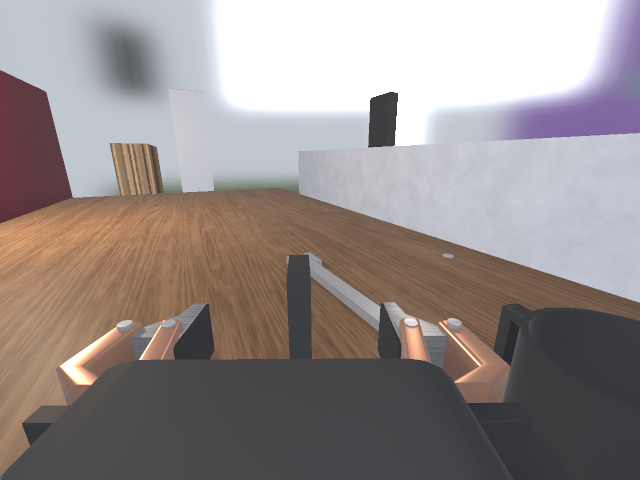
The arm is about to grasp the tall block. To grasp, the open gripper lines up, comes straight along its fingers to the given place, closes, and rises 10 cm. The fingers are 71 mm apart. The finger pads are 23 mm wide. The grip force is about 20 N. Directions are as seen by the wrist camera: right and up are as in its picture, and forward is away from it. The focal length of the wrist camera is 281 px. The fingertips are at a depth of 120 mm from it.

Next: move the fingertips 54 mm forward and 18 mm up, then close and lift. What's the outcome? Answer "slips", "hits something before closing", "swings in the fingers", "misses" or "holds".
holds
